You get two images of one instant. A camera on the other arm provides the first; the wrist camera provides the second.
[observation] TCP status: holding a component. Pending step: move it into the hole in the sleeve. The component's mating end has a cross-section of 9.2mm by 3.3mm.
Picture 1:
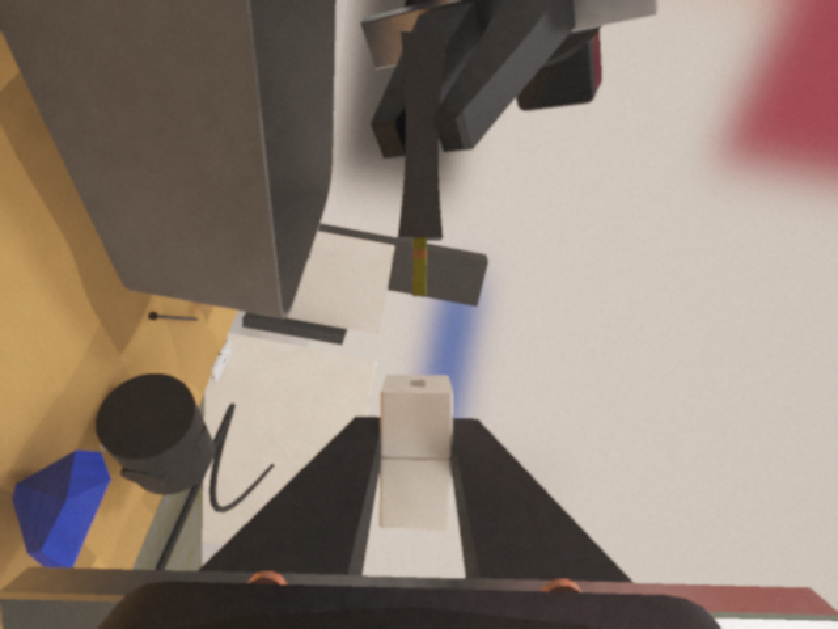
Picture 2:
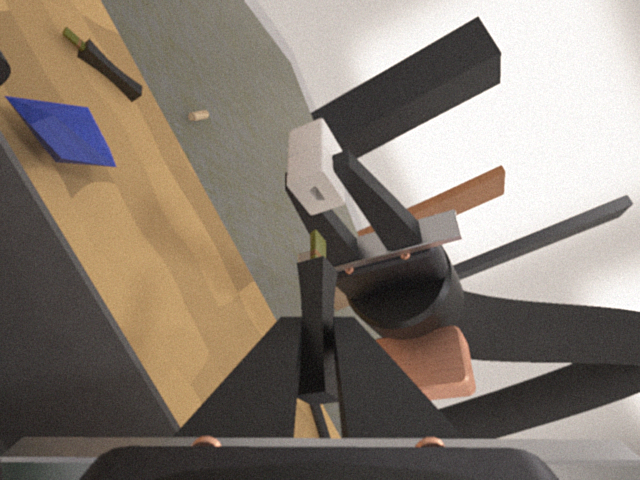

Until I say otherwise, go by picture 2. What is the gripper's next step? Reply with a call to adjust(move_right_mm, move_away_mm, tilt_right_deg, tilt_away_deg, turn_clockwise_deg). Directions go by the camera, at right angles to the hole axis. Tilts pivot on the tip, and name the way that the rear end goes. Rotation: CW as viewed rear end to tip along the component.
adjust(-0.2, 0.0, 0, 0, 0)
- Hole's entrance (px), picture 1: [417, 383]
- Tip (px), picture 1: [419, 296]
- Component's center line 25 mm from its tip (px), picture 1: [420, 196]
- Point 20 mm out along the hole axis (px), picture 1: [418, 305]
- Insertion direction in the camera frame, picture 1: [-0.01, 1.00, 0.07]
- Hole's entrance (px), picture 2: [316, 194]
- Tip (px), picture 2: [317, 236]
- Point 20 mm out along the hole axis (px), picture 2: [316, 231]
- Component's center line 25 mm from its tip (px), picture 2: [317, 292]
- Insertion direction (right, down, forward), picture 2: [0.01, -0.81, 0.58]
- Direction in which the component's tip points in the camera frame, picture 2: [0.00, -0.81, 0.58]
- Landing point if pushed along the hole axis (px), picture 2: [317, 194]
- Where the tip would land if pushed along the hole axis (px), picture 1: [417, 383]

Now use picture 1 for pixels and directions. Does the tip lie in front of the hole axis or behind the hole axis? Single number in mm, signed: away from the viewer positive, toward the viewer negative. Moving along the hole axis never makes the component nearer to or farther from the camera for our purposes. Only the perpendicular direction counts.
0
